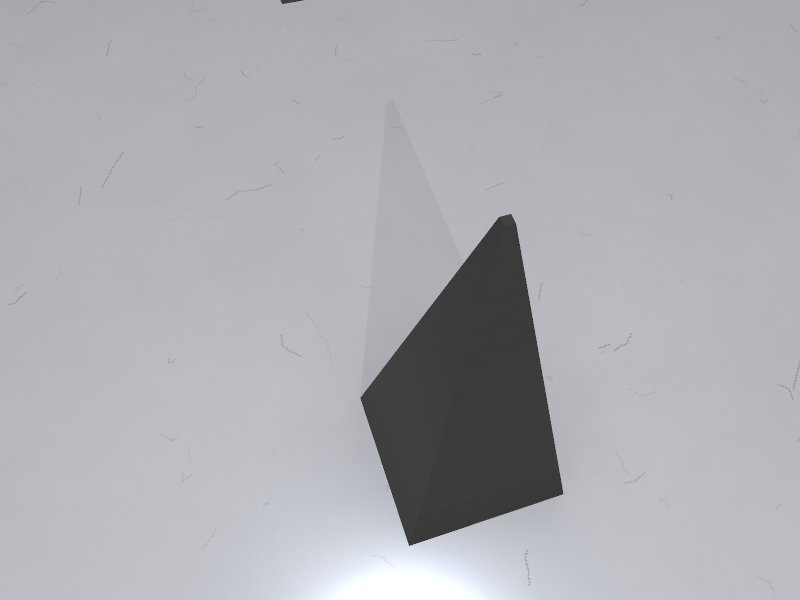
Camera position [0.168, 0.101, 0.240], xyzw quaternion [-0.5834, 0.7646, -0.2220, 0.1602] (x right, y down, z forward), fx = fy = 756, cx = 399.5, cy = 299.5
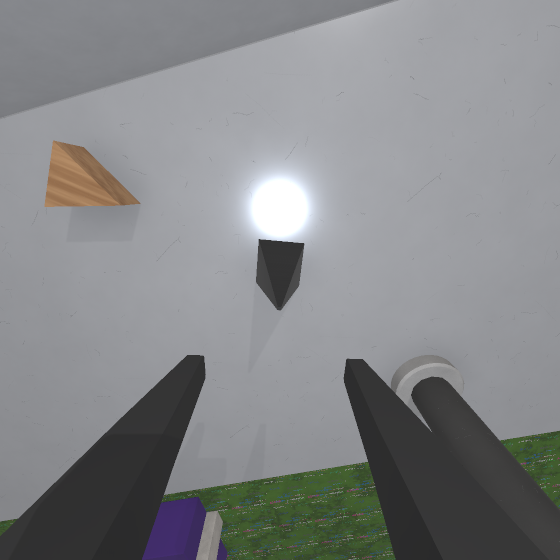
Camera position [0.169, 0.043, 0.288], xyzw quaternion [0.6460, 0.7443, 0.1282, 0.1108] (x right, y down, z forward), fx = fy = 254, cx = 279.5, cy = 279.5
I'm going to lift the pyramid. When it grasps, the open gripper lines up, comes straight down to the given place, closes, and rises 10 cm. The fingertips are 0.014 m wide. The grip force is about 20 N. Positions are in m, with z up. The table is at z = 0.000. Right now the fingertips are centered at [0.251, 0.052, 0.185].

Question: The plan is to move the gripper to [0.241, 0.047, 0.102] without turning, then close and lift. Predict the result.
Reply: It's held firmly, and lifts cleanly.

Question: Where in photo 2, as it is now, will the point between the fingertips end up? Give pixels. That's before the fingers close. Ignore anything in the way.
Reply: [272, 286]
